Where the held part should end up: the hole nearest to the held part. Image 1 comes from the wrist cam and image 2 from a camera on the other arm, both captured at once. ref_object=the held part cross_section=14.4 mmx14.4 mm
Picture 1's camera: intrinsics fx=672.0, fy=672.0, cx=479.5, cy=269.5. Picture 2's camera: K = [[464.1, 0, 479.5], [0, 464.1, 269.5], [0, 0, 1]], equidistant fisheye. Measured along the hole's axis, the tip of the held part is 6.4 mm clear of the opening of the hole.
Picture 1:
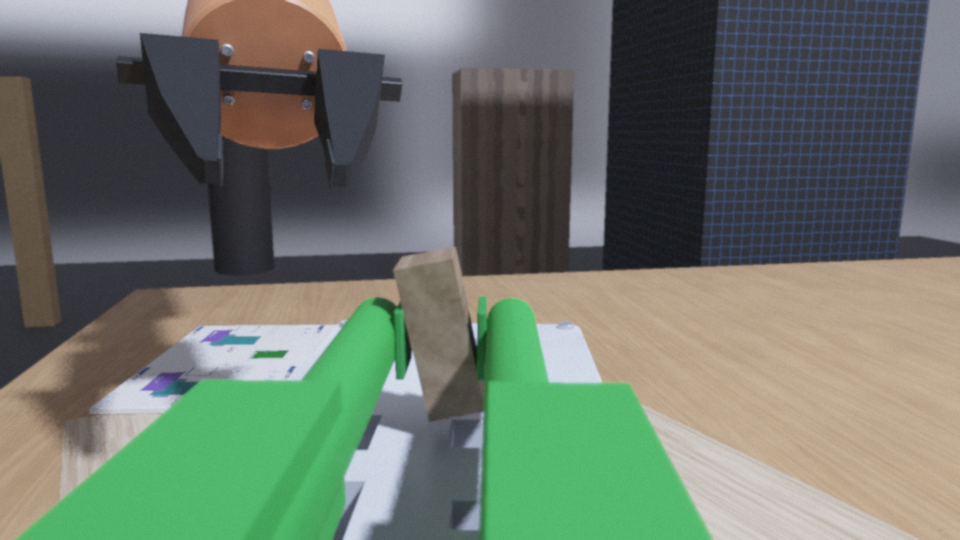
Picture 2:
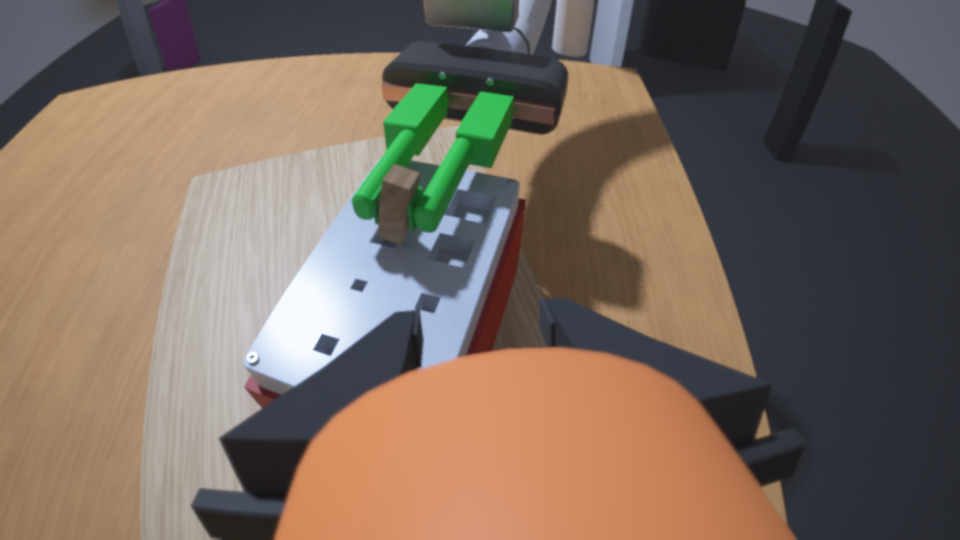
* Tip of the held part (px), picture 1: (458, 405)
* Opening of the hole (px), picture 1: (481, 433)
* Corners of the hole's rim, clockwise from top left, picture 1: (453, 420), (509, 421), (510, 446), (449, 446)
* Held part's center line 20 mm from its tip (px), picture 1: (442, 333)
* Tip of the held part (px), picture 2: (394, 232)
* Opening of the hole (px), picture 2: (387, 235)
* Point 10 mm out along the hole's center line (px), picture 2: (385, 222)
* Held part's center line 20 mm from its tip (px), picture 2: (397, 205)
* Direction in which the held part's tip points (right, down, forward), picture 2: [-0.22, 0.61, 0.76]
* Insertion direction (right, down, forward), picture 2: [-0.03, 0.66, 0.75]
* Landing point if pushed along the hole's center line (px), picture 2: (395, 240)
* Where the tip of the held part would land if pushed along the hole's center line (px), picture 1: (458, 428)
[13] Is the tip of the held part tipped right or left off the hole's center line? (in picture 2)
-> Left
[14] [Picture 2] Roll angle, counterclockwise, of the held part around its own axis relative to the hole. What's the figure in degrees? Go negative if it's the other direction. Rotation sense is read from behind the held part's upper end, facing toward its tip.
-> 0
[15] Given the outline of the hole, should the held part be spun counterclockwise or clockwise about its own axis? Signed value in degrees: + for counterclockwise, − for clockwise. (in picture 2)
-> 0
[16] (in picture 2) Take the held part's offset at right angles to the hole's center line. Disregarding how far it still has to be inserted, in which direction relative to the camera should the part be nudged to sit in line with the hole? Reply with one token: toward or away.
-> away
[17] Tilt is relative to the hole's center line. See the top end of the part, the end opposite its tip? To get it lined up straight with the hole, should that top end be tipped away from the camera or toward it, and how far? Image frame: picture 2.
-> Away from the camera, 5 degrees.
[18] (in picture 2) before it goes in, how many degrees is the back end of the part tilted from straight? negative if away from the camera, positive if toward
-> +5°
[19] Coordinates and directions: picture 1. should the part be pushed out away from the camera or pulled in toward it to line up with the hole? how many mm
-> pulled in toward the camera, 3 mm
